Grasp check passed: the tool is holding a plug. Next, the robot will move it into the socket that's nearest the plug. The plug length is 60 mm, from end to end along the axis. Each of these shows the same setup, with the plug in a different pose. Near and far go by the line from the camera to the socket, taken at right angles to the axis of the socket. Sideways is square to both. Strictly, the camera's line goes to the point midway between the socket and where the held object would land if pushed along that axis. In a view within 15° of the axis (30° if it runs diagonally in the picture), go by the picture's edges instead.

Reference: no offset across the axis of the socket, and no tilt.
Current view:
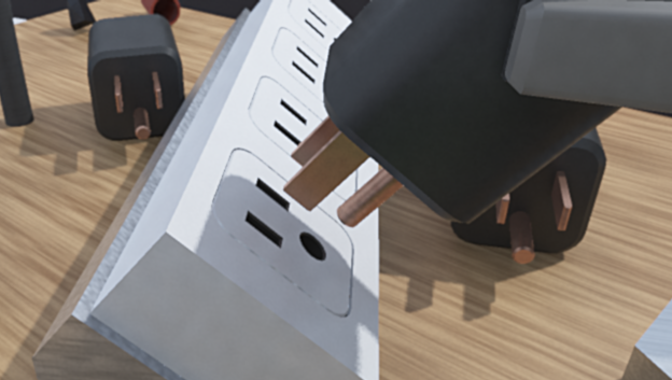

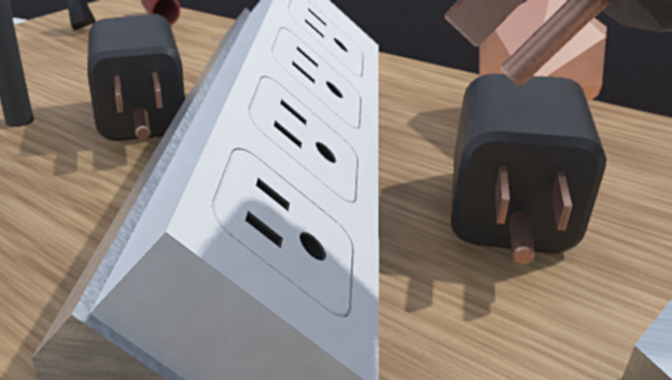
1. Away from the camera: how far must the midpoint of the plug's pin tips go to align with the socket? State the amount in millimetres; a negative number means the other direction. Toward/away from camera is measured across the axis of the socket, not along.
-6.2
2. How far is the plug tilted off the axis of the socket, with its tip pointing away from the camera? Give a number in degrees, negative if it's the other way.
-7
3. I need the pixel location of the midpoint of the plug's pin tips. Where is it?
x=482, y=53
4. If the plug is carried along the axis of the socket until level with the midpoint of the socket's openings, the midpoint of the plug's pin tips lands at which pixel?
x=301, y=218

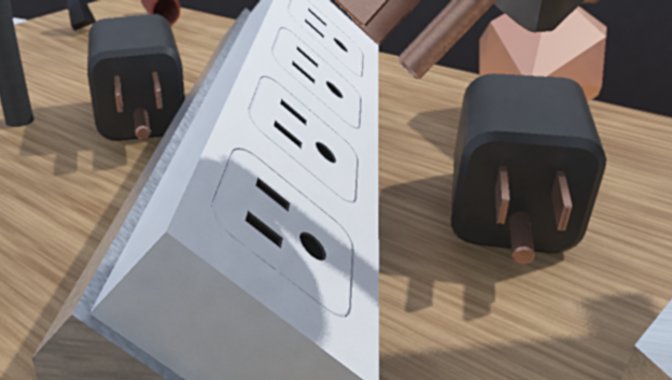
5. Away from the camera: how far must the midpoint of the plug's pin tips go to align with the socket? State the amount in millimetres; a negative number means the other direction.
3.6
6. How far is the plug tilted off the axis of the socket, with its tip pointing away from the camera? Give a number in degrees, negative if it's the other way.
-14
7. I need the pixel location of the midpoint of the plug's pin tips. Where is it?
x=379, y=45
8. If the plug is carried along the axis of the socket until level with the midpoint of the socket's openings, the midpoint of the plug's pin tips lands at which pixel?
x=239, y=189

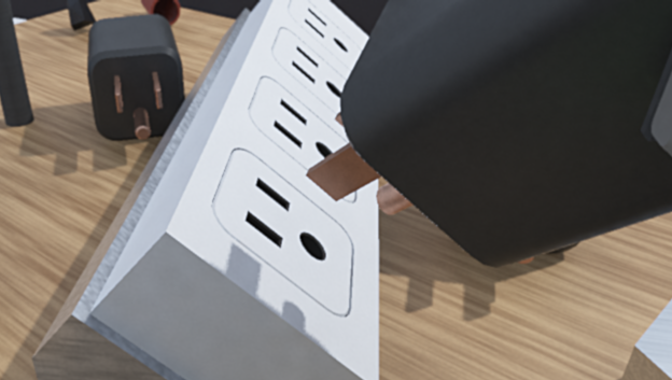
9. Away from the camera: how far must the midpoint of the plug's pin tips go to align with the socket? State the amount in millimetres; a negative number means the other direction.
12.4
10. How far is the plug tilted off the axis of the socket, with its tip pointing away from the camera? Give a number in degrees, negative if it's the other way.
23
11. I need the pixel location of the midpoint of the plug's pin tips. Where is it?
x=358, y=178
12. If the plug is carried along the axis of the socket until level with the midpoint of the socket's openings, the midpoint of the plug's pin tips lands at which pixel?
x=271, y=257

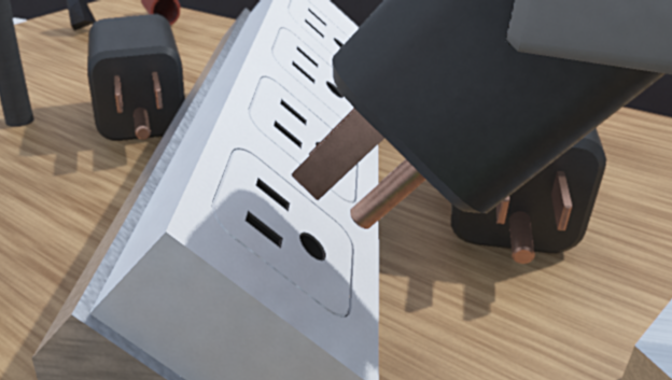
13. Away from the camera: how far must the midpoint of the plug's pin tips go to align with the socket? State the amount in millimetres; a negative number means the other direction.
3.5
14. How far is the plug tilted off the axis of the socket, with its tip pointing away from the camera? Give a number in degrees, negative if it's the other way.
-2
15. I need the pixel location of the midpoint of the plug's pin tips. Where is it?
x=333, y=196
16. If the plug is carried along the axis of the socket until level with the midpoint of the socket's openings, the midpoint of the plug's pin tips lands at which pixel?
x=287, y=238

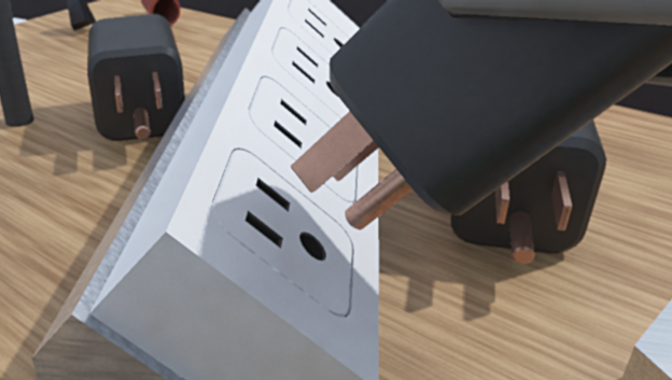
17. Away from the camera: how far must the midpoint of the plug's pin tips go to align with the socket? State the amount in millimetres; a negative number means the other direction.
-3.8
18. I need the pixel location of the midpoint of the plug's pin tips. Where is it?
x=332, y=196
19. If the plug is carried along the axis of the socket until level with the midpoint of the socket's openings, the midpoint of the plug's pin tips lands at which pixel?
x=300, y=225

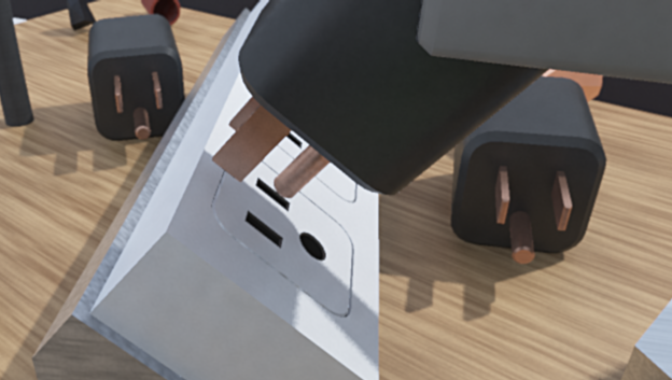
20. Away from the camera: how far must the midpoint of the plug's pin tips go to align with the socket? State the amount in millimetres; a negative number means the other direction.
4.7
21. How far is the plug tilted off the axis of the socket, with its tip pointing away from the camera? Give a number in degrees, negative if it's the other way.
4
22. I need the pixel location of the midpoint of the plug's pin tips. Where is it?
x=256, y=169
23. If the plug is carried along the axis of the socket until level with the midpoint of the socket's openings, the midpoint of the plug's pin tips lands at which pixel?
x=236, y=190
